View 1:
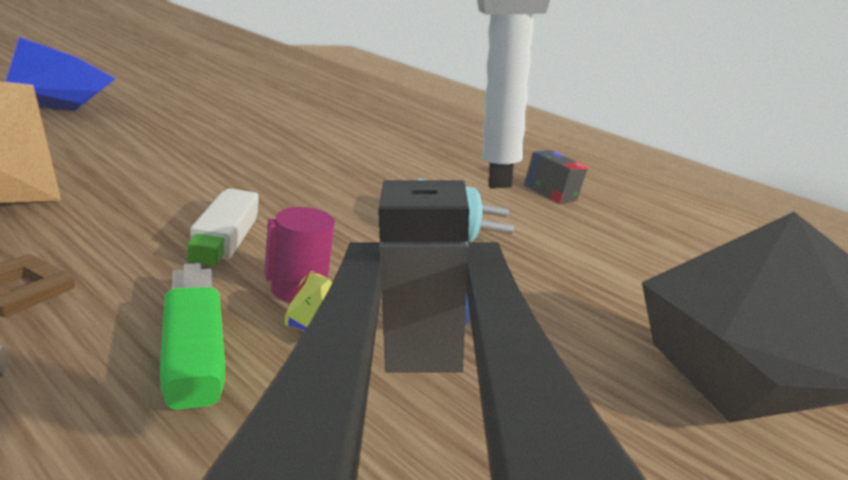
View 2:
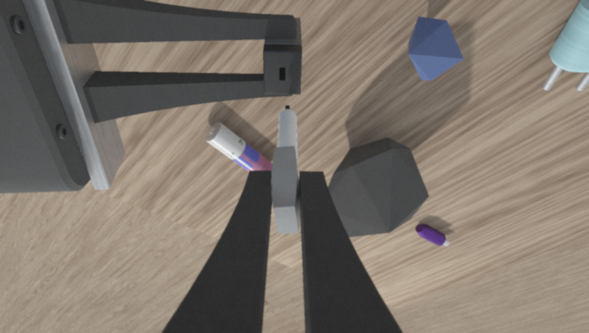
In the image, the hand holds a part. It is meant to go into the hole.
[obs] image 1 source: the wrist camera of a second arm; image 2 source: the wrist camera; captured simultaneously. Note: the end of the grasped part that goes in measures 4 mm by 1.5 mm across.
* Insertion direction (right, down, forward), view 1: [0.00, 0.89, 0.46]
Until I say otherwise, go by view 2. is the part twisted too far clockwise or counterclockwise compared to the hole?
counterclockwise
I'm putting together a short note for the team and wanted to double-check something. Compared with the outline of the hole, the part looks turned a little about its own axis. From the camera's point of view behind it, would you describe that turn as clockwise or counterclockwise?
Counterclockwise
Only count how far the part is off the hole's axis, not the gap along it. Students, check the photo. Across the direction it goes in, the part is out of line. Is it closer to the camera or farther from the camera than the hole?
Farther
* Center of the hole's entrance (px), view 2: [282, 74]
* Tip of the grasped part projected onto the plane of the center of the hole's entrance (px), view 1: [499, 187]
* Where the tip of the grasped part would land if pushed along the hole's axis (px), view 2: [287, 109]
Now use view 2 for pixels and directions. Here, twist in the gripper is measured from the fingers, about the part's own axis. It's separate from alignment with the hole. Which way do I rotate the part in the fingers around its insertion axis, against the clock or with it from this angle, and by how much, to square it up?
With the clock, 7°
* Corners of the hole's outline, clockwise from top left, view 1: [410, 189], [437, 189], [437, 194], [410, 194]
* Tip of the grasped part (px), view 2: [287, 110]
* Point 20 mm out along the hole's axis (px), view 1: [423, 70]
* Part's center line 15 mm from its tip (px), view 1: [505, 99]
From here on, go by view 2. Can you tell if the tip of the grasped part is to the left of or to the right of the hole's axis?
Right
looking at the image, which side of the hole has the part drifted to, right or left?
right
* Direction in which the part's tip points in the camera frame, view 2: [-0.01, -0.62, 0.79]
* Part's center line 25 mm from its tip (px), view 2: [287, 153]
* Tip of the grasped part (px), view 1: [499, 186]
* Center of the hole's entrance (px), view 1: [423, 192]
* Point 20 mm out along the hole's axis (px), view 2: [280, 104]
